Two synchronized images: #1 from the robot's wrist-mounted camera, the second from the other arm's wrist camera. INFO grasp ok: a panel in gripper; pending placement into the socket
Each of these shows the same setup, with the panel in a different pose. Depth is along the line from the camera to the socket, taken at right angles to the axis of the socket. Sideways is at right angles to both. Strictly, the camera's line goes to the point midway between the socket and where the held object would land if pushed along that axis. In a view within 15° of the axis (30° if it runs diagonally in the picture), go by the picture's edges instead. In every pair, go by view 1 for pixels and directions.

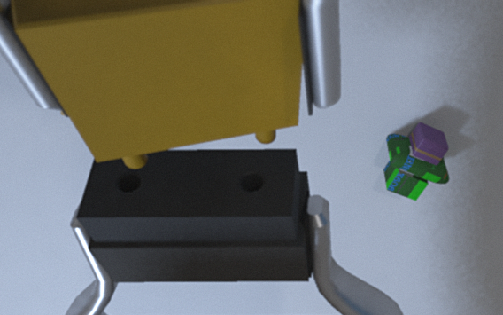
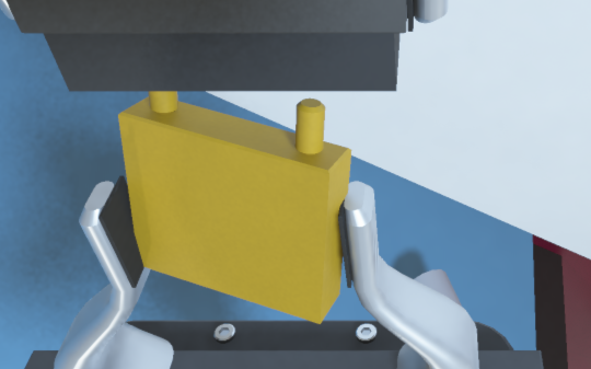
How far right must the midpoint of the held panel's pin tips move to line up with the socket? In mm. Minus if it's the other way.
-5
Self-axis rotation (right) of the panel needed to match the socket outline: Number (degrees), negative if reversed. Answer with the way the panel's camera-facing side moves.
-17.3
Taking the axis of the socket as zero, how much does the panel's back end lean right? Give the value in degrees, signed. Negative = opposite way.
3.1
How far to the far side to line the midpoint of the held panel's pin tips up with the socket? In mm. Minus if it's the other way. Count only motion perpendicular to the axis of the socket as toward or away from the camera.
-1
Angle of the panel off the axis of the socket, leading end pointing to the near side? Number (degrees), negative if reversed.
-12.4
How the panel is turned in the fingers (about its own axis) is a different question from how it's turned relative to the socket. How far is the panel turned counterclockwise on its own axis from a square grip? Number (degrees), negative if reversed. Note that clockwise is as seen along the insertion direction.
16.6

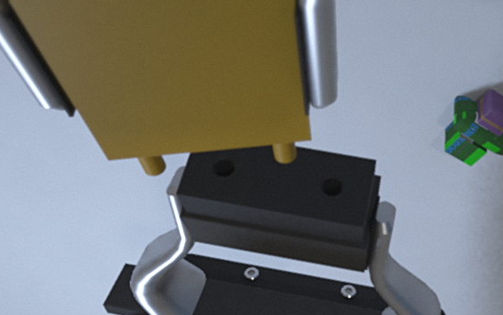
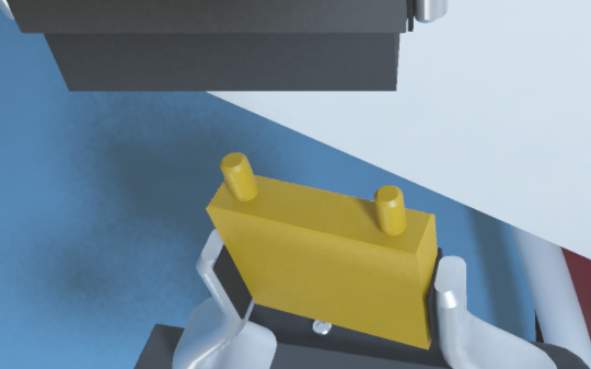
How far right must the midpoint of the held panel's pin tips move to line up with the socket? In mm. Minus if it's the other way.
10
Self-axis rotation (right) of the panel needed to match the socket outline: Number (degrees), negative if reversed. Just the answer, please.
-17.6
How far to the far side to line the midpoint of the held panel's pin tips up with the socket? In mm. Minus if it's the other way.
3
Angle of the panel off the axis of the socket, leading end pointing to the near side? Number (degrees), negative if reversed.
8.3
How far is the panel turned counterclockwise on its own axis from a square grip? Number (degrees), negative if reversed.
6.9

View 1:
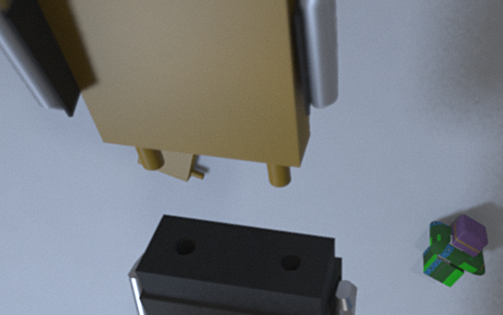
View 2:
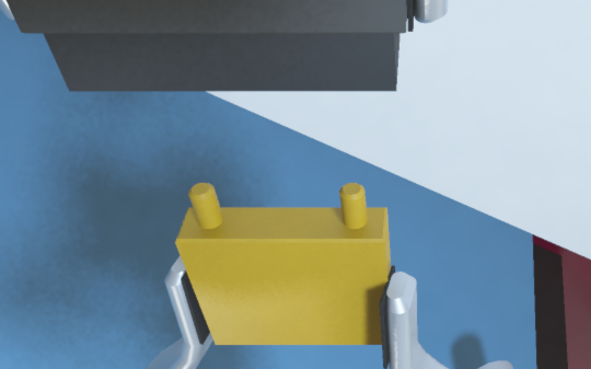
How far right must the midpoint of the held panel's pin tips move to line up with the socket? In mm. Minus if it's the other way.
0
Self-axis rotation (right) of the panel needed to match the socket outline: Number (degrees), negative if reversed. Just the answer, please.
0.0
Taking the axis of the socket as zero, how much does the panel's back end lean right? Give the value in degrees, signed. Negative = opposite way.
-0.1
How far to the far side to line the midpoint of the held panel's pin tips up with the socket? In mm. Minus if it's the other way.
0
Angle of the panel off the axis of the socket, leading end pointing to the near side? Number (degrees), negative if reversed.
-0.1
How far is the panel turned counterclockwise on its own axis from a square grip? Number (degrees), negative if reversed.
-9.5

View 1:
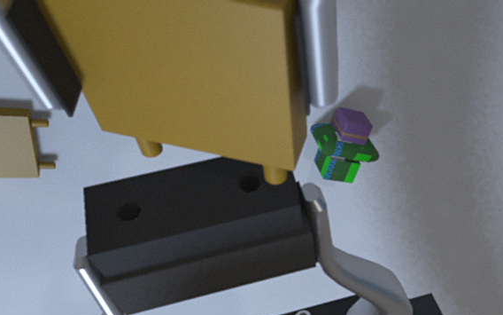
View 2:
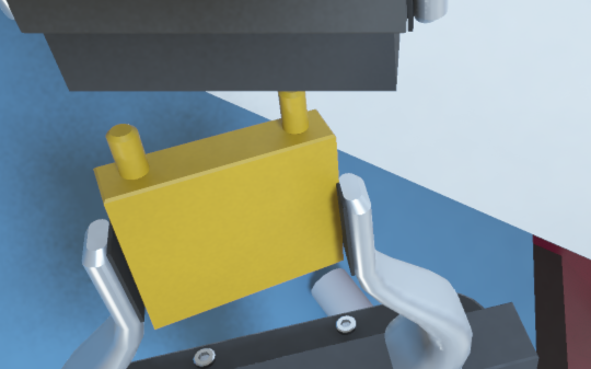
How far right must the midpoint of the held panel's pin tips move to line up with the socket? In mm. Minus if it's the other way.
-7
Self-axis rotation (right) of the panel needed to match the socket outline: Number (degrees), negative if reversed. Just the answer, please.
29.2
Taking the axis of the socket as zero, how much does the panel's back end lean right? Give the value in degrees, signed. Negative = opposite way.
3.0
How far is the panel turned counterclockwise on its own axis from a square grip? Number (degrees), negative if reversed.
-13.0

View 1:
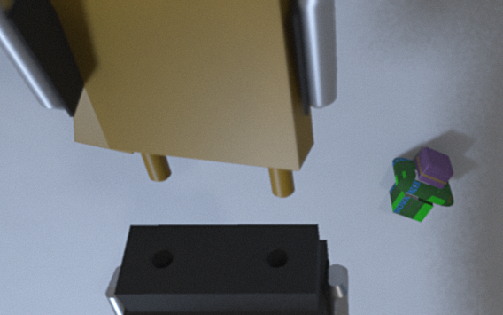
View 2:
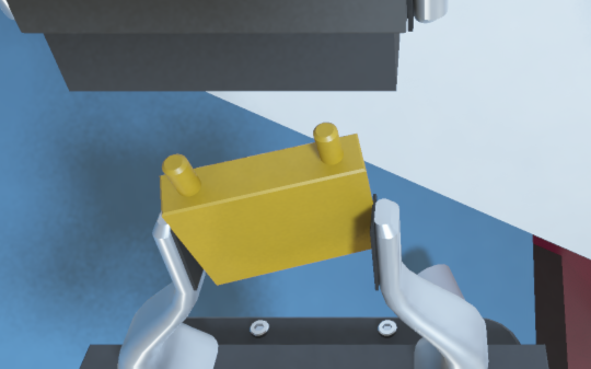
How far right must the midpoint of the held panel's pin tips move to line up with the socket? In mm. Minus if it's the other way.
-6
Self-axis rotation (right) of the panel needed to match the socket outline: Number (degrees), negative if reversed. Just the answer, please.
13.7
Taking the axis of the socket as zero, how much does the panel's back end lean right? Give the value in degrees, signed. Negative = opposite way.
5.4
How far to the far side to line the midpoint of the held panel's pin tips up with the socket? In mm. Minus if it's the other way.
-2
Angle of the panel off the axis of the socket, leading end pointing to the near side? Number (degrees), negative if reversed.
15.8
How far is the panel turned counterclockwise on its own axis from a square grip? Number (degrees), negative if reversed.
-14.0

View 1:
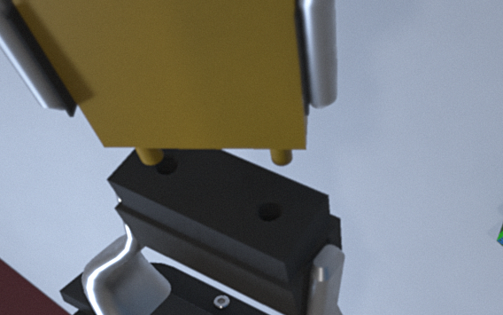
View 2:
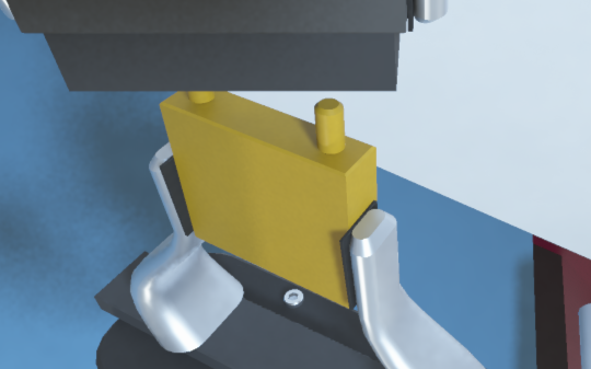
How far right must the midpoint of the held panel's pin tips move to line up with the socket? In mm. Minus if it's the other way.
-2
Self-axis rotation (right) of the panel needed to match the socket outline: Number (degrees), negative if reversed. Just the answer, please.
-27.7
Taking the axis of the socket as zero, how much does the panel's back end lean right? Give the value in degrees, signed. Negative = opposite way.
0.8
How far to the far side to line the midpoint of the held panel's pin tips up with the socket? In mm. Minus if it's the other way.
-2
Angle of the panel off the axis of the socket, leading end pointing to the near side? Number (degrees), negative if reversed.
-3.0
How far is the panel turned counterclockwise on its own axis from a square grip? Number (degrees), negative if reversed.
0.0
